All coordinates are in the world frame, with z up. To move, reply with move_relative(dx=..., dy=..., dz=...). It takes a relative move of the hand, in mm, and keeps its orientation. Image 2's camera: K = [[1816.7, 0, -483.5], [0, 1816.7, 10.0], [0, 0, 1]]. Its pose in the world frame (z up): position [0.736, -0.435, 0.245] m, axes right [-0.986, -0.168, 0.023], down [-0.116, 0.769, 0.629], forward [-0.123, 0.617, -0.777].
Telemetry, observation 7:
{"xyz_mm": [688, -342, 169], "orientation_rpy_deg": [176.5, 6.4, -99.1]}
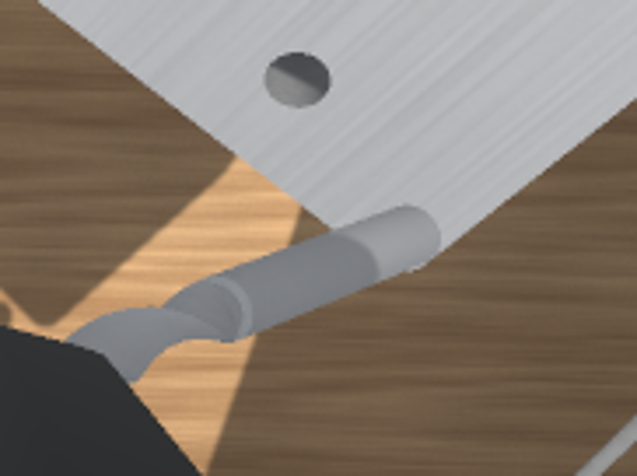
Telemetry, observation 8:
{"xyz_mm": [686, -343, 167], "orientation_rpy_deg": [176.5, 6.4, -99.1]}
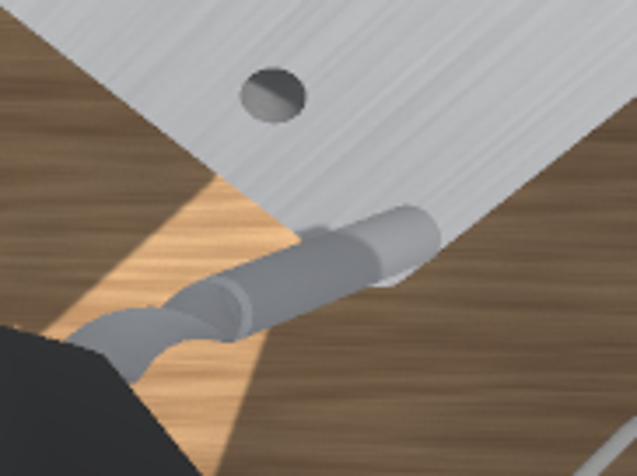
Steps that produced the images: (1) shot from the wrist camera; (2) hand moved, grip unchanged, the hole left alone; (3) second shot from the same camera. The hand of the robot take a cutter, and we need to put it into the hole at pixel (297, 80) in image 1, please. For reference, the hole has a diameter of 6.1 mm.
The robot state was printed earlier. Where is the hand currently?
[686, -343, 167]
